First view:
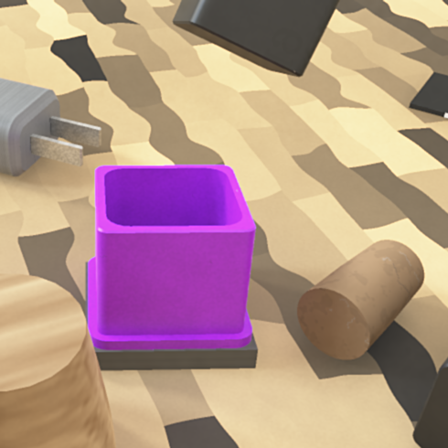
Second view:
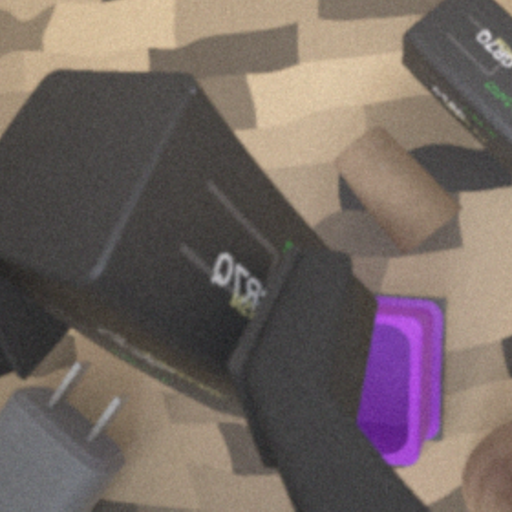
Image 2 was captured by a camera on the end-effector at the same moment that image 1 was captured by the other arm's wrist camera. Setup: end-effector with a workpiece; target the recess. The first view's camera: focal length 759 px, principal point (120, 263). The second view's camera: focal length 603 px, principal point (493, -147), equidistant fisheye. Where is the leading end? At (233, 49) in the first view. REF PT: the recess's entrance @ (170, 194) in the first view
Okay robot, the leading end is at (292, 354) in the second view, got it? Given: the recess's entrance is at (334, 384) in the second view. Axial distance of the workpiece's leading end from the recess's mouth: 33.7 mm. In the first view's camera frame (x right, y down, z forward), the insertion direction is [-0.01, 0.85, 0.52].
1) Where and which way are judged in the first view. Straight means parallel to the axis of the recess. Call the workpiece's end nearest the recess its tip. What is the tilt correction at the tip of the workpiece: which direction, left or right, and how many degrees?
Right, 22°
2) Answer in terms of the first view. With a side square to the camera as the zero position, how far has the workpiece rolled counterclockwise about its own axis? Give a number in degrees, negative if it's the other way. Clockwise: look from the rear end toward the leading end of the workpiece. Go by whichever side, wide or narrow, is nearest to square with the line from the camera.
13
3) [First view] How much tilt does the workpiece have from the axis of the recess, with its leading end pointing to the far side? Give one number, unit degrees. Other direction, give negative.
-19
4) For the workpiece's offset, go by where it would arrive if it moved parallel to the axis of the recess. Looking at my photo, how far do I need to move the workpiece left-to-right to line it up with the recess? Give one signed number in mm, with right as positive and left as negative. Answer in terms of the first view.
-11 mm
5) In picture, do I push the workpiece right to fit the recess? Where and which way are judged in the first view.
No
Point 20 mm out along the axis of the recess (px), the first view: (174, 111)
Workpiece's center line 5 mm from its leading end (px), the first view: (244, 26)
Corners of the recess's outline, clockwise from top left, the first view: (103, 168), (224, 167), (246, 225), (106, 226)
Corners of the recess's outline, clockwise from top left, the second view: (267, 307), (411, 326), (407, 457), (260, 434)
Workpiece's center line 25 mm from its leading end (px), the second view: (200, 287)
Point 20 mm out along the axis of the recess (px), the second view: (307, 403)
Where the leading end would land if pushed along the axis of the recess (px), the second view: (341, 335)
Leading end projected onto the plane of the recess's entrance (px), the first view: (220, 196)
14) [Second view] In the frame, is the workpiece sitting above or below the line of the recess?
Above
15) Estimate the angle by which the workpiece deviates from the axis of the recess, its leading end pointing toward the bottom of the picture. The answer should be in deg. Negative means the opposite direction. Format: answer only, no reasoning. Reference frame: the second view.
24
